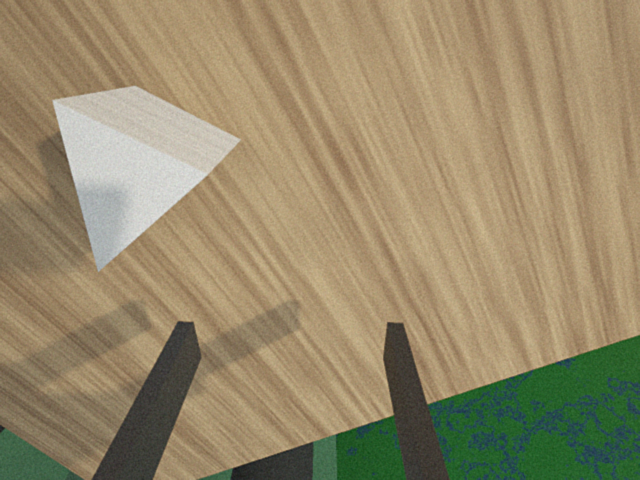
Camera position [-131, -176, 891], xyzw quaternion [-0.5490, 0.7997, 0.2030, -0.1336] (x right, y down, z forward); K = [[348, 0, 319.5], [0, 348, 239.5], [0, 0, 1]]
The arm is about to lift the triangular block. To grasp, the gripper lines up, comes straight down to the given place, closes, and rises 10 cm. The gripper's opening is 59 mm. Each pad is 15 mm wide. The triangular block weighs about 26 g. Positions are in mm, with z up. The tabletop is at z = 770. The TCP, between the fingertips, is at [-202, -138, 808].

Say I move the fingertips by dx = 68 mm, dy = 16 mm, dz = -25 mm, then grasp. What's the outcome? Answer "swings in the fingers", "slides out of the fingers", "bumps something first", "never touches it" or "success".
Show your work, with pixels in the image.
Open fingertips: [64, 137] and [258, 137]
Their height above the table: 13 mm
Way in: clear.
The fingers overlap it by 25 mm from their tips.
Width at the pads: 33 mm
Once gripped, the pads press on it head-on.
Weight: about 26 g
Center of mass: [153, 167], 9 mm horizontally from the middle of where it's gripped
The pads can hold that.
Answer: success

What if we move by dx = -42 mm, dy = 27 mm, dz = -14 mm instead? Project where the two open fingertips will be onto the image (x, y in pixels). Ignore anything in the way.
[206, 399] and [346, 400]
